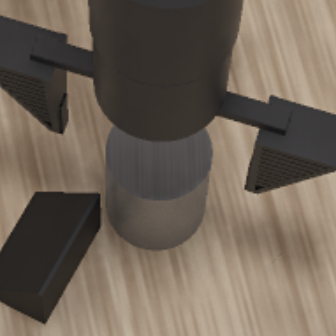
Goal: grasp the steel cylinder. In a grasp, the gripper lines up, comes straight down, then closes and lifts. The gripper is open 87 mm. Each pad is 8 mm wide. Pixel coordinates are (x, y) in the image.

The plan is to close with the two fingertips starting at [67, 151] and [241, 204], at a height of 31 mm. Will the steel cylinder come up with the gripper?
Yes.
